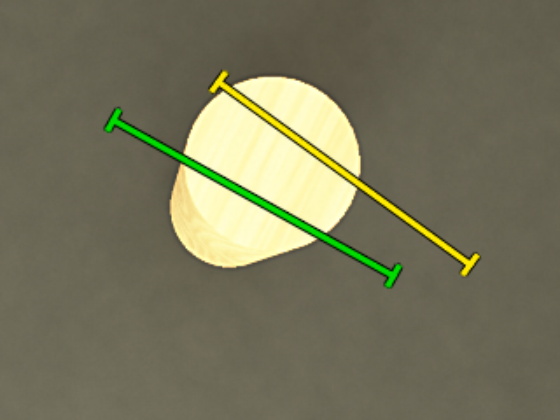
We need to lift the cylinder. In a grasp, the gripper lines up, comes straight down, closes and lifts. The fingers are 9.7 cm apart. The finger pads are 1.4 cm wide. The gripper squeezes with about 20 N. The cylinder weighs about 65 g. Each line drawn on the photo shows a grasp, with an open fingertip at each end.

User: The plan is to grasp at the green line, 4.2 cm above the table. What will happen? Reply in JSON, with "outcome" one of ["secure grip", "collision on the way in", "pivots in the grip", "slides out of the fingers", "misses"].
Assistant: {"outcome": "secure grip"}
